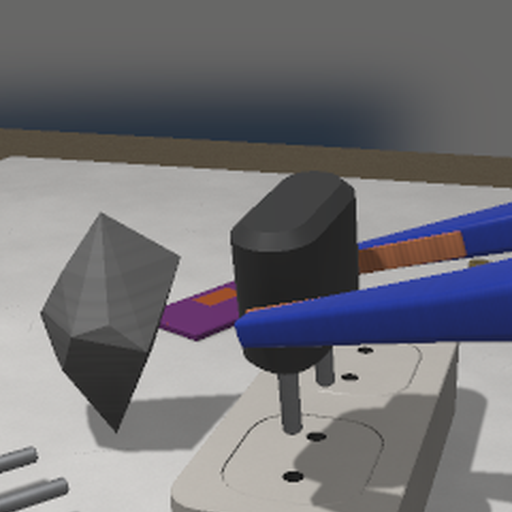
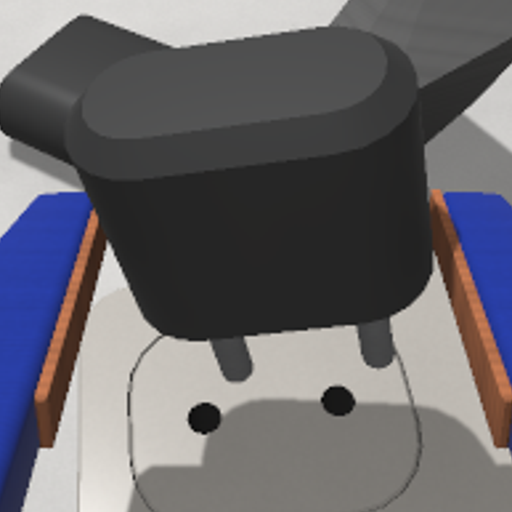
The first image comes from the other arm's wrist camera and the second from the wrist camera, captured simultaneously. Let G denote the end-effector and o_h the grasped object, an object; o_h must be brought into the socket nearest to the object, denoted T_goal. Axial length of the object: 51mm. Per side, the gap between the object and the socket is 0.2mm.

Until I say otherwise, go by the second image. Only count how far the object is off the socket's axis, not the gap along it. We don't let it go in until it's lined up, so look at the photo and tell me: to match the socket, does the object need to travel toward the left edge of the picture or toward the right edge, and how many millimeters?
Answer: Toward the left edge, 5 mm
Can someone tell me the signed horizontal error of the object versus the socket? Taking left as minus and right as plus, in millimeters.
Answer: +5 mm
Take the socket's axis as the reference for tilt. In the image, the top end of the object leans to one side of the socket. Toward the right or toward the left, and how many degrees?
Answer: Toward the left, 10°
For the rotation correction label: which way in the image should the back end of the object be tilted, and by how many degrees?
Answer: Right, 10°
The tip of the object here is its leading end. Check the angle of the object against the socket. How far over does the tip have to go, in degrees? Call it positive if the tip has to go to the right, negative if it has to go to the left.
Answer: -10°
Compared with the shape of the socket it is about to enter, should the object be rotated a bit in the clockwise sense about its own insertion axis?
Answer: No
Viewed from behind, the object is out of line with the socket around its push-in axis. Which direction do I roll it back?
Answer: Counterclockwise
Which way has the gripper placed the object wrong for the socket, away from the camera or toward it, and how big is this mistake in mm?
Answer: Away from the camera, 1 mm.
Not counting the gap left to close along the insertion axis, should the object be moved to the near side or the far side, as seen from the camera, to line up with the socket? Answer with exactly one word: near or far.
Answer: near
